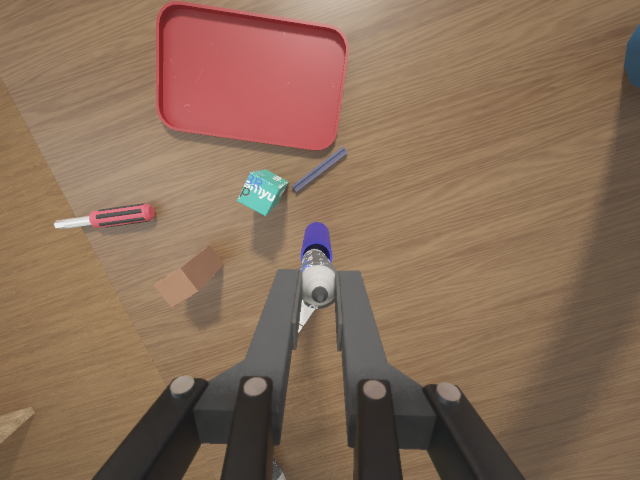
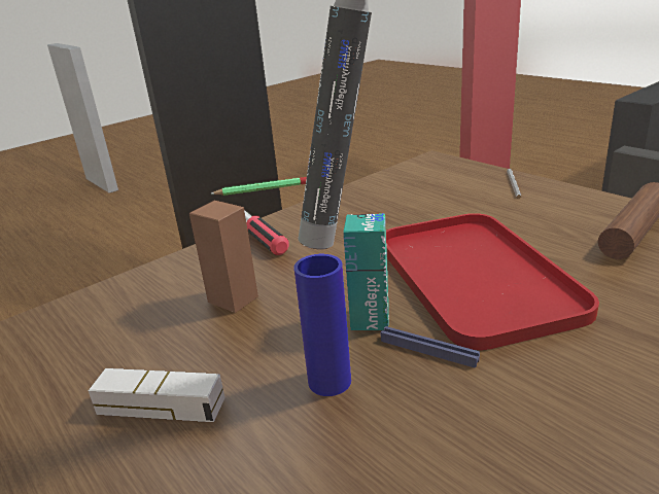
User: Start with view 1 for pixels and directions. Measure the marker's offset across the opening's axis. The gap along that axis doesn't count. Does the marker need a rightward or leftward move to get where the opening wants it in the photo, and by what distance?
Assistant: Rightward, 1.4 mm
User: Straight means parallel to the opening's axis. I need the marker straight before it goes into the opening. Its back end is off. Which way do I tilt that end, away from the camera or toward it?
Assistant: Away from the camera.
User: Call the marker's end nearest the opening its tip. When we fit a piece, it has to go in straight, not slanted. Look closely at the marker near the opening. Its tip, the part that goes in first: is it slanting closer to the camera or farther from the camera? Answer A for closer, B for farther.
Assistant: B
